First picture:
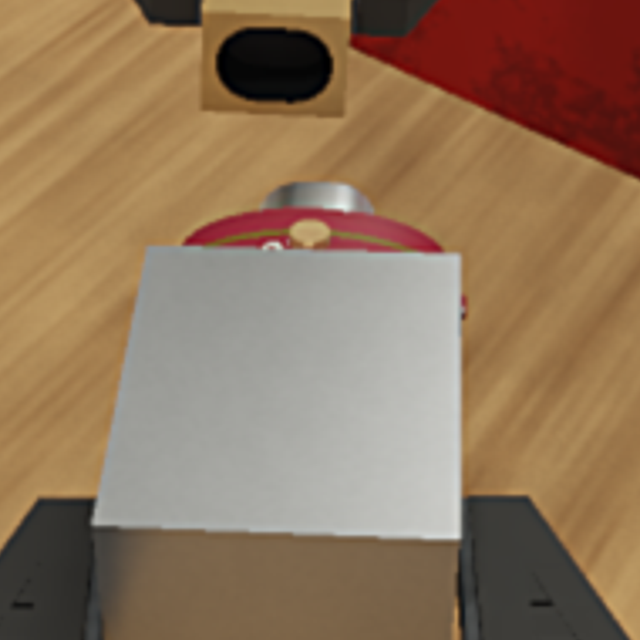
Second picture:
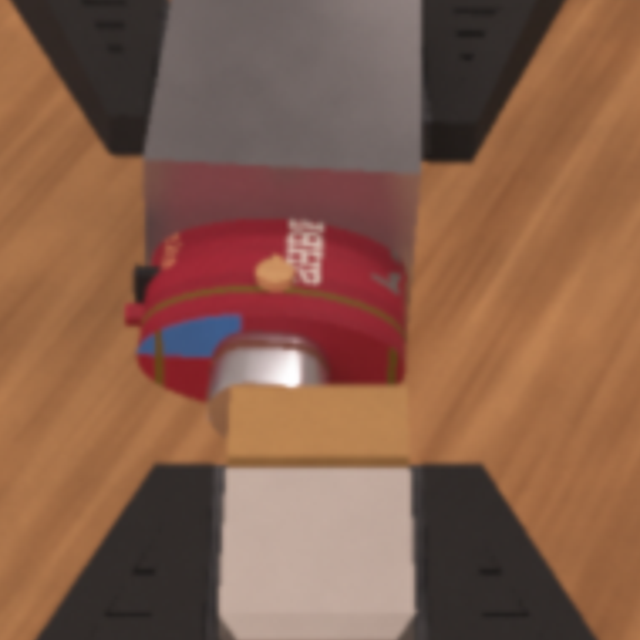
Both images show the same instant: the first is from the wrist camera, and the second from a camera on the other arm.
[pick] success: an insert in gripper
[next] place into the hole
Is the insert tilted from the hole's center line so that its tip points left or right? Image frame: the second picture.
Left
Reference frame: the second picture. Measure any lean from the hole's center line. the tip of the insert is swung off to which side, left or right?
left
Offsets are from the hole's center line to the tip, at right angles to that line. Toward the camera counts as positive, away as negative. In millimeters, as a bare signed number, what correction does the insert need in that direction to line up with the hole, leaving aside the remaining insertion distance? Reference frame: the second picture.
8.2
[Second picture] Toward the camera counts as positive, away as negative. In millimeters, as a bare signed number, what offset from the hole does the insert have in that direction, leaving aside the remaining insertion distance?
-8.2
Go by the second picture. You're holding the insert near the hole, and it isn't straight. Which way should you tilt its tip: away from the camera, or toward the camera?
away
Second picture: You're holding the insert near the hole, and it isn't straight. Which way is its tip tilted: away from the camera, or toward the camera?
toward
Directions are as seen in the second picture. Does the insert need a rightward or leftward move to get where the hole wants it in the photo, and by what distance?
Rightward, 4.1 mm
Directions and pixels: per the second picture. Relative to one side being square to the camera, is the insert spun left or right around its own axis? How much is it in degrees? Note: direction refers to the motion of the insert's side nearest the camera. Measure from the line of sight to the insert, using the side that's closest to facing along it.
Left, 2°
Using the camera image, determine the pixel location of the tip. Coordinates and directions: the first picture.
(316, 214)
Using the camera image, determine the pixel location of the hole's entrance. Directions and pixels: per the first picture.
(274, 65)
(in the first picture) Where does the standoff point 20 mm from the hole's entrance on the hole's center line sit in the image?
(264, 185)
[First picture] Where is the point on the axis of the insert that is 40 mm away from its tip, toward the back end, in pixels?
(287, 528)
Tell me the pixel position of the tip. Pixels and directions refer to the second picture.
(266, 415)
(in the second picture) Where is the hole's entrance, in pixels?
(319, 435)
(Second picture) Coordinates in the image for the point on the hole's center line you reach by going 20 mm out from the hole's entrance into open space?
(320, 270)
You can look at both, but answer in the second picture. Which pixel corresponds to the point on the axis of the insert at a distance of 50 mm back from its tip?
(293, 91)
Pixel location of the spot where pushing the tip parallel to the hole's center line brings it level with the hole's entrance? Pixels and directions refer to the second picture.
(263, 511)
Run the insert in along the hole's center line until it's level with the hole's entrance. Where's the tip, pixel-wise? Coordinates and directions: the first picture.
(319, 147)
